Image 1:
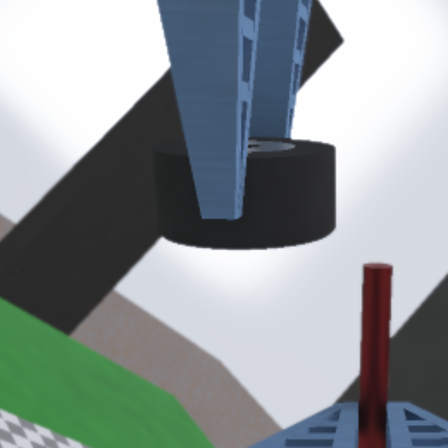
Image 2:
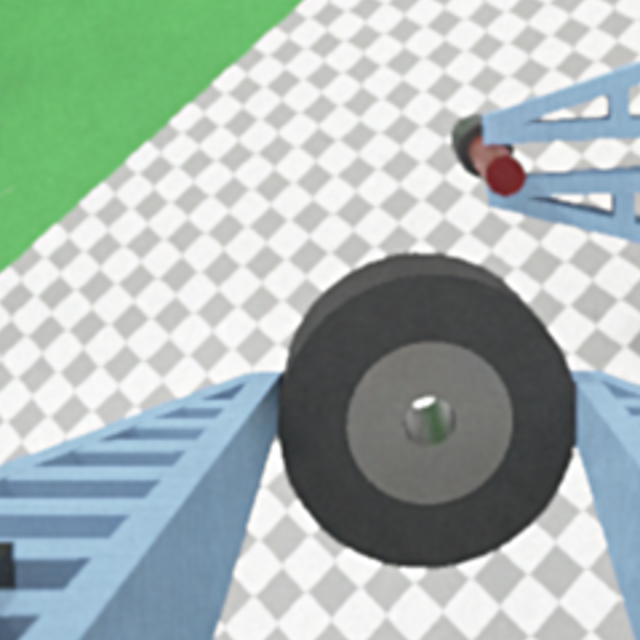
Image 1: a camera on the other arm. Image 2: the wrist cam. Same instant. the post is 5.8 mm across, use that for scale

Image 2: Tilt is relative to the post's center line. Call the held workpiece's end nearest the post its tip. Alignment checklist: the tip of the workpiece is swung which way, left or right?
left
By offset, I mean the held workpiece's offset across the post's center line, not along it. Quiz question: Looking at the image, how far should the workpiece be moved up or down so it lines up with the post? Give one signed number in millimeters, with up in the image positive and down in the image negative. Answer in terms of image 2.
+28.0 mm
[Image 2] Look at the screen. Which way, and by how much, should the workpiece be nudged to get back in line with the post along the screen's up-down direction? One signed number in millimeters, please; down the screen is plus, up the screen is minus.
-28.0 mm
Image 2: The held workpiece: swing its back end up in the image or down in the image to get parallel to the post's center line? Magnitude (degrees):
1 deg up
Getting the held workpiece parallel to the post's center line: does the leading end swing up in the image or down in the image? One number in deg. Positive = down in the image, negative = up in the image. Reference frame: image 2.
1
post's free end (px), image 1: (377,265)
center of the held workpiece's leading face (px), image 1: (248,229)
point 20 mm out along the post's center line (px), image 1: (381,161)
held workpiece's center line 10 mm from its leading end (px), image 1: (246,182)
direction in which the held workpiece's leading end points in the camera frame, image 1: [-0.02, 0.96, 0.28]
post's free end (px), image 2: (505,176)
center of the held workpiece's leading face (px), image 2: (418,383)
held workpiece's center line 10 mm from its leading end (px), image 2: (425,405)
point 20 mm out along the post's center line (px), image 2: (517,190)
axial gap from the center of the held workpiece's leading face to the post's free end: 4.2 mm
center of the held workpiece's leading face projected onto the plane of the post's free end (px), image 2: (418,375)
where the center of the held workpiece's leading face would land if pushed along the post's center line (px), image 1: (248,249)
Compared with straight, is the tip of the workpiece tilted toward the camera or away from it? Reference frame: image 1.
The tip is tilted 5° away from the camera.
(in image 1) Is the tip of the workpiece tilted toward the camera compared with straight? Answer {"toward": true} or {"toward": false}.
{"toward": false}
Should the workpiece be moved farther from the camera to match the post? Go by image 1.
No
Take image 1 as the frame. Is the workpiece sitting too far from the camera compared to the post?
Yes
